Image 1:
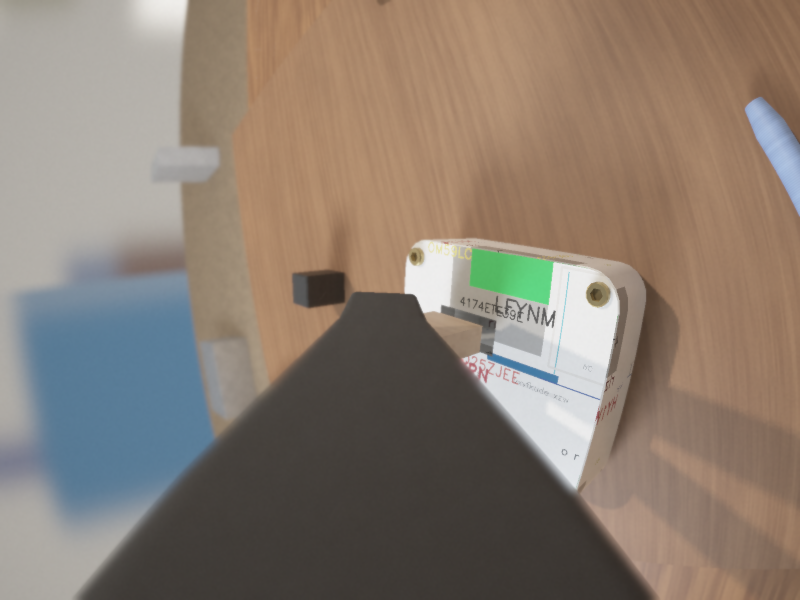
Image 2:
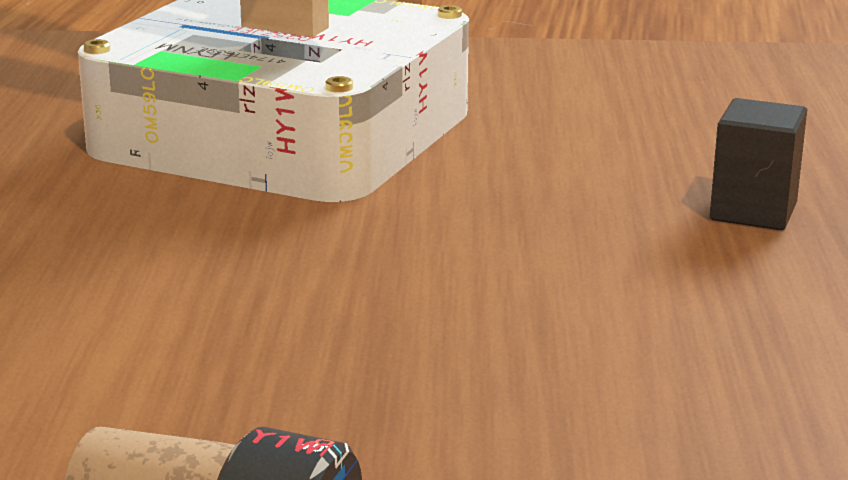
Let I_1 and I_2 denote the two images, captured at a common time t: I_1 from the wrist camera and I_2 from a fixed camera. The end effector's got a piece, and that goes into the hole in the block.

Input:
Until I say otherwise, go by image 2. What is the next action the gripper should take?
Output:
Move the piece 1.0 mm to the right. Then push it straight in.
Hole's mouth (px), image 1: (465, 329)
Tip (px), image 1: (456, 330)
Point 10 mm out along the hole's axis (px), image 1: (441, 336)
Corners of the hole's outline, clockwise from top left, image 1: (440, 304), (496, 320), (492, 356), (438, 337)
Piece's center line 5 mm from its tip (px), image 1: (443, 334)
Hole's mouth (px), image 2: (290, 49)
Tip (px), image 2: (285, 27)
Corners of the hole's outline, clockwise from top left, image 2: (237, 50), (261, 37), (343, 49), (321, 62)
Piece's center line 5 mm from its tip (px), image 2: (284, 5)
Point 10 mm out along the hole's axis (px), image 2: (289, 4)
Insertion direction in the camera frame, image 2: [-0.01, 0.91, 0.41]
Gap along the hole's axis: 5.1 mm
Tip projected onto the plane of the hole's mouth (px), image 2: (285, 50)
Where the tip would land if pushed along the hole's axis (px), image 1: (467, 327)
